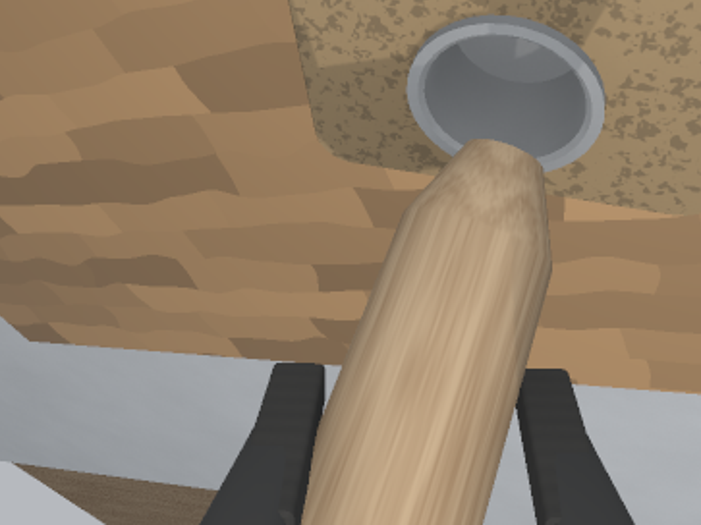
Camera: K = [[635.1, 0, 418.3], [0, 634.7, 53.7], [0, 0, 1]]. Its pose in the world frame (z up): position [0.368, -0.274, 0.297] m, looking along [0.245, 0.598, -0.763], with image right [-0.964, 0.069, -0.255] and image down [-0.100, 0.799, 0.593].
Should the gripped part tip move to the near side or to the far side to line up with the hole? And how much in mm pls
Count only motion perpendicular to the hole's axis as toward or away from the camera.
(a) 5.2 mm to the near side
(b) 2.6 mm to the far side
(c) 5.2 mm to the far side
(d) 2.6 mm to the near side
a
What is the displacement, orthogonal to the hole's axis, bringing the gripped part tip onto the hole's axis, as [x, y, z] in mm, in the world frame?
[1.7, -5.5, 0.0]
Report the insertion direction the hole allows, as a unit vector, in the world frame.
[0.00, 0.00, -1.00]
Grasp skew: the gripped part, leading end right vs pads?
yes
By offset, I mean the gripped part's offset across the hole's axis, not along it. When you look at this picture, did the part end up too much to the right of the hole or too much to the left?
right
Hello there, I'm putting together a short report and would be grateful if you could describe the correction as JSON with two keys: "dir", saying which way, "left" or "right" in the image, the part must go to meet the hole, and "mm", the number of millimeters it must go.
{"dir": "left", "mm": 2.5}
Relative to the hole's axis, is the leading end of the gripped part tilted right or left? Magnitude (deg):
right, 5.8°
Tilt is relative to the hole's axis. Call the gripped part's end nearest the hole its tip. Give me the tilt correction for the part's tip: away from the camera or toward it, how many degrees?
Away from the camera, 23.1°
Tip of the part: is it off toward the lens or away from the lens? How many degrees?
Toward the lens, 23.1°
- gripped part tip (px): (503, 158)
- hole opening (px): (501, 105)
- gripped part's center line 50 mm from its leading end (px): (407, 446)
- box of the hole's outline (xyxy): [423, 38, 586, 163]
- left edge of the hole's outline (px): (423, 87)
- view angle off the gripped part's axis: 69.9°
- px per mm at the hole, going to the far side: 3.8
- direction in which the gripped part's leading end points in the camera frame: [0.36, -0.82, 0.44]
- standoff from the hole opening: 8.7 mm
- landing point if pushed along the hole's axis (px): (510, 127)
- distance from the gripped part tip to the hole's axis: 5.8 mm
